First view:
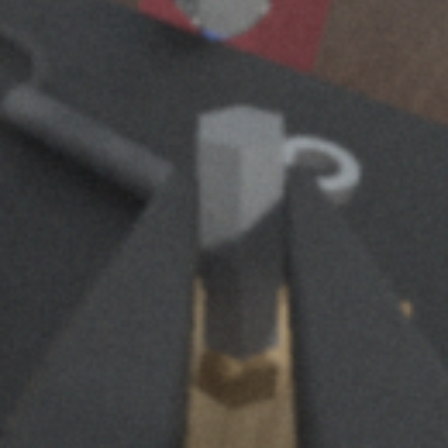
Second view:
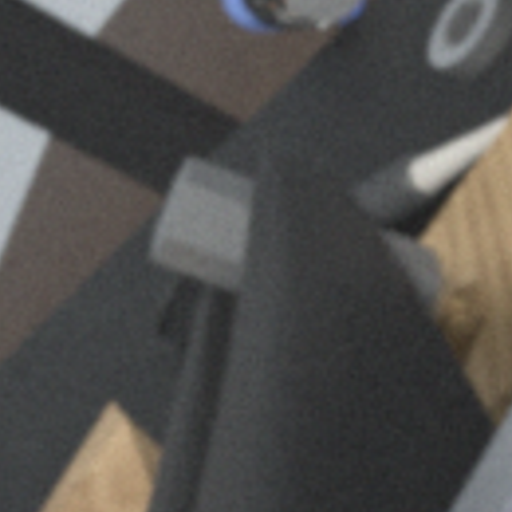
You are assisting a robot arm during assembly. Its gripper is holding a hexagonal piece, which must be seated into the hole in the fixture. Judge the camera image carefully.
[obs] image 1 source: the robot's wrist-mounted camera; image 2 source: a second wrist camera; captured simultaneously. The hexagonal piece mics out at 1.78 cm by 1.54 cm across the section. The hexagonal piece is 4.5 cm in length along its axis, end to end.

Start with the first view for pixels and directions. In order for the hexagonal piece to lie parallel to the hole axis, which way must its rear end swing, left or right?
right

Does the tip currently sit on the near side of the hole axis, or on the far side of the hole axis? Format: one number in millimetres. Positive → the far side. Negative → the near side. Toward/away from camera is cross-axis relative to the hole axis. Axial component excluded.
5.3

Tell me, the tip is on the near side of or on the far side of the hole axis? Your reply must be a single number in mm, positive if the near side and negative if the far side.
-5.3

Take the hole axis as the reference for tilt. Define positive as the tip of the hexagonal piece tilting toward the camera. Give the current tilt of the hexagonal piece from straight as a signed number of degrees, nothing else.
4

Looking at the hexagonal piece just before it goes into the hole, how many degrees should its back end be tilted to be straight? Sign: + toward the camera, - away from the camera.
+4°

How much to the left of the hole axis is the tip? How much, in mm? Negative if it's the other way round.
-0.3

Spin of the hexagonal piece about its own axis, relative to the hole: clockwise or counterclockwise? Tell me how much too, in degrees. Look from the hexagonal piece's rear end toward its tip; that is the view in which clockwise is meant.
8 deg counterclockwise

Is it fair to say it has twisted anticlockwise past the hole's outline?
Yes
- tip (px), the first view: (241, 331)
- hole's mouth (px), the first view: (236, 374)
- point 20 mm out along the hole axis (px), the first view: (242, 292)
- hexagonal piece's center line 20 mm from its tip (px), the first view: (241, 244)
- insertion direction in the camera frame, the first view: [-0.06, 0.92, 0.39]
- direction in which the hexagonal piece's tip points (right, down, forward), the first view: [0.00, 0.95, 0.32]
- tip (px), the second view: (418, 299)
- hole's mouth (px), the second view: (454, 333)
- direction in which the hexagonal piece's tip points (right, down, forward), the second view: [0.92, 0.37, 0.13]
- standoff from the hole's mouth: 6.0 mm
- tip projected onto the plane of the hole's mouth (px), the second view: (449, 311)
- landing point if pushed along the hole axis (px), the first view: (239, 355)
